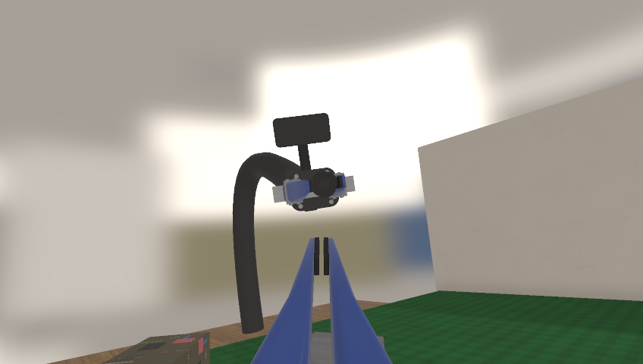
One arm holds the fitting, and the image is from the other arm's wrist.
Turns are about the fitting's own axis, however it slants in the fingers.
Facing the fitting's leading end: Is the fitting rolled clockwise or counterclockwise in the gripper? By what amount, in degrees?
Clockwise, 19°

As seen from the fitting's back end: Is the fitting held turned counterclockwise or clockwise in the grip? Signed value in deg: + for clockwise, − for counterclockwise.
-19

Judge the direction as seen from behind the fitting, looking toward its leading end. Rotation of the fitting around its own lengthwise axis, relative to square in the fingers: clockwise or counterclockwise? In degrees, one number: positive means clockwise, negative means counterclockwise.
-19

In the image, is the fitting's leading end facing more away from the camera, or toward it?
Toward

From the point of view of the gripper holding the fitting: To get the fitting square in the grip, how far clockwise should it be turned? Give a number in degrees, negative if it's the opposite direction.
19
